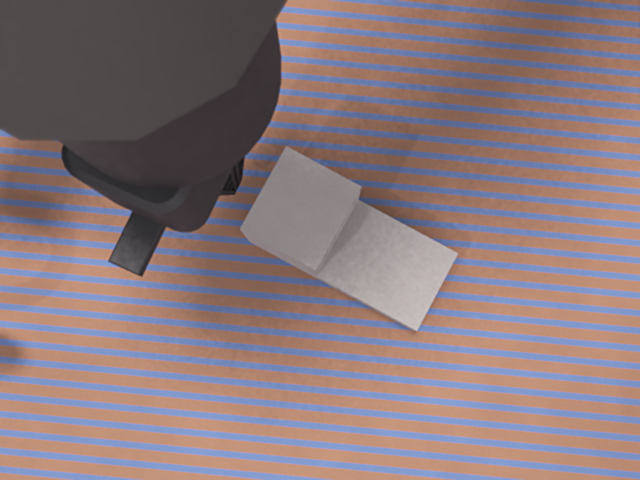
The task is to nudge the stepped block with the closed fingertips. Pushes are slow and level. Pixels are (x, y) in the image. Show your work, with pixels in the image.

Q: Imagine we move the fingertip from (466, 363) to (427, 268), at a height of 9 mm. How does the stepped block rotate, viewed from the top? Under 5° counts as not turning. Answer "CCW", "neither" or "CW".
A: Center of mass: (328, 231)
Looking along the push, its line passes 37 mm right of the center of mass.
Pushing on the right turns it counterclockwise.
Answer: CCW
